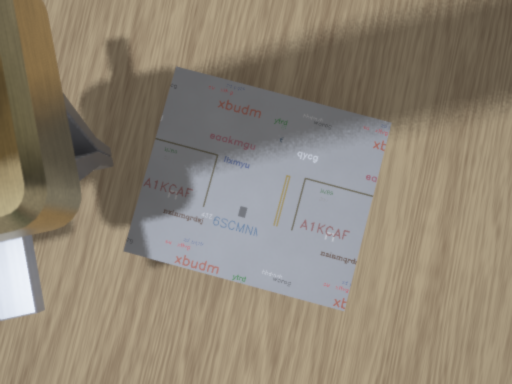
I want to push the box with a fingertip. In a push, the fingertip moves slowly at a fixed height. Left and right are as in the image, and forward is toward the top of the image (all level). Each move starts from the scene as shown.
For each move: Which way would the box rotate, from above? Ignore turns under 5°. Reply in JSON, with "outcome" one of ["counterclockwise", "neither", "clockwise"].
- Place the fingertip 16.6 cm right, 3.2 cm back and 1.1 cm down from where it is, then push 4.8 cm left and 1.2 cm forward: {"outcome": "neither"}
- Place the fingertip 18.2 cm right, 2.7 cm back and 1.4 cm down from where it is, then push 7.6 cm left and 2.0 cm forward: {"outcome": "counterclockwise"}
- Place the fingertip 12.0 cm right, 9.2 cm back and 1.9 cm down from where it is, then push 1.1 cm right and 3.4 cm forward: {"outcome": "counterclockwise"}
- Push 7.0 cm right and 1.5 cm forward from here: {"outcome": "clockwise"}
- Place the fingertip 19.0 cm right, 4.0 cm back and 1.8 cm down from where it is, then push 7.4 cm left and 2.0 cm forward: {"outcome": "neither"}
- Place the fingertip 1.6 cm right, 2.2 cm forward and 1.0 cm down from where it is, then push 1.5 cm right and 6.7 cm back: {"outcome": "counterclockwise"}
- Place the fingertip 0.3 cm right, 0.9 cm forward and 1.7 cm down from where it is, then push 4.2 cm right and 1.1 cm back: {"outcome": "neither"}
